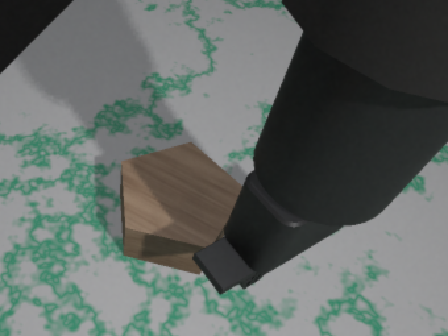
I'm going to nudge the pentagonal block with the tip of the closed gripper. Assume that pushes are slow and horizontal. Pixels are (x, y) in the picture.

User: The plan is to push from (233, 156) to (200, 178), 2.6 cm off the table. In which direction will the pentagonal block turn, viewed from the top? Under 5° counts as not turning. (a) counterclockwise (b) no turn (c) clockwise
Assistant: b
